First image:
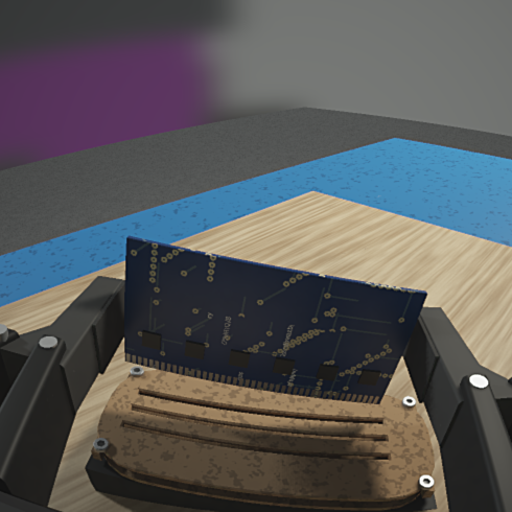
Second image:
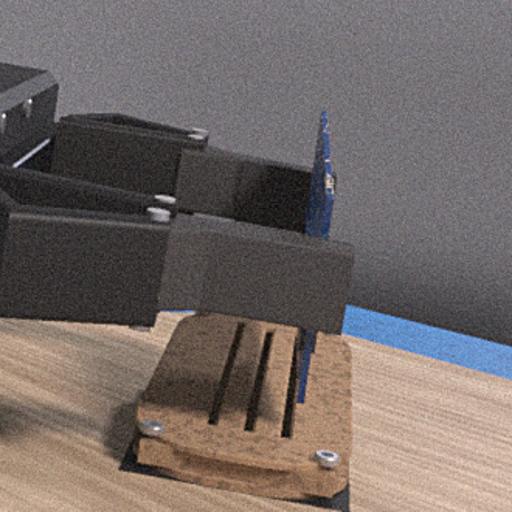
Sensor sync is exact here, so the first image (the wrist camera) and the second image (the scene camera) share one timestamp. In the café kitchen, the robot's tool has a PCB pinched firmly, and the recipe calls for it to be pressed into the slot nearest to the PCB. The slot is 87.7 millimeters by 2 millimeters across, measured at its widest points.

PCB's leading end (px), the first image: [253, 387]
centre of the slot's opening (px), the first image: [259, 411]
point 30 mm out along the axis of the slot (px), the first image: [264, 347]
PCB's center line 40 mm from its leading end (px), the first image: [275, 288]
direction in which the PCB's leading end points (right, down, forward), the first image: [-0.20, 0.92, 0.33]
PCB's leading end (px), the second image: [300, 330]
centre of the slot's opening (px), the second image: [293, 377]
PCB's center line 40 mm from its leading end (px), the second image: [322, 176]
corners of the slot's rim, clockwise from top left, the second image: [295, 332], [302, 333], [289, 435], [280, 433]
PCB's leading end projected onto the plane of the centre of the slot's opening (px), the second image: [294, 374]
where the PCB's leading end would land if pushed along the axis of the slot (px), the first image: [251, 409]

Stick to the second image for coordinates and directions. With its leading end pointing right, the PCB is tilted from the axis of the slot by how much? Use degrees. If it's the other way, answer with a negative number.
-1

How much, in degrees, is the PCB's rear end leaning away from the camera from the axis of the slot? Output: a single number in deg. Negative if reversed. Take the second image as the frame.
-6

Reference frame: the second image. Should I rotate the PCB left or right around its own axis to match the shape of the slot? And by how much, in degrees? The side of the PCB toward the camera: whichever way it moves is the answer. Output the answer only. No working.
left, 3°

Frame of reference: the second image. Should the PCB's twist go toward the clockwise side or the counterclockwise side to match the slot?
clockwise

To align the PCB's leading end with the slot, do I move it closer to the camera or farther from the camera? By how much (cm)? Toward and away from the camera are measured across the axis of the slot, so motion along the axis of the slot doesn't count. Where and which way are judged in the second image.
closer, 0.3 cm
